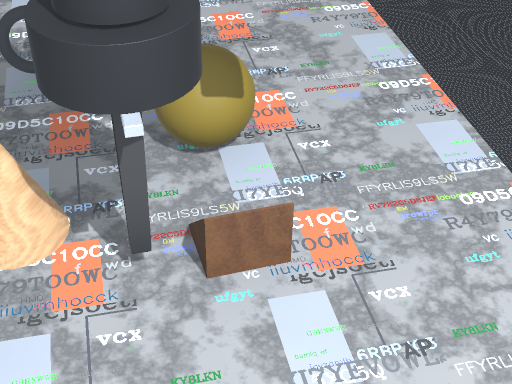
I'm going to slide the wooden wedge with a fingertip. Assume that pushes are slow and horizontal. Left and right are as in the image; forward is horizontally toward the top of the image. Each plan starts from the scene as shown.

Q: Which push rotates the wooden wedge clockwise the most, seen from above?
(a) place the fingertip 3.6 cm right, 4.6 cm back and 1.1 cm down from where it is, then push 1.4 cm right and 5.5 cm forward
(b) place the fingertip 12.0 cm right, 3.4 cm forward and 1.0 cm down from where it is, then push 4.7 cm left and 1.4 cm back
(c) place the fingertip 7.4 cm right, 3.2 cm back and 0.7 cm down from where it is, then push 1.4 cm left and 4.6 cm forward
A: (a)

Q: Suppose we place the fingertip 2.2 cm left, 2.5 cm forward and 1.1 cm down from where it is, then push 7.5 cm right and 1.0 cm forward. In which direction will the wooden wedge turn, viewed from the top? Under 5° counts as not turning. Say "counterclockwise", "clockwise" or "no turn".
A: clockwise

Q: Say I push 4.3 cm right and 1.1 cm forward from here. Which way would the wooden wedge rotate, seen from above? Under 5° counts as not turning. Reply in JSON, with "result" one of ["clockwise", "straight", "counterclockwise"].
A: {"result": "straight"}
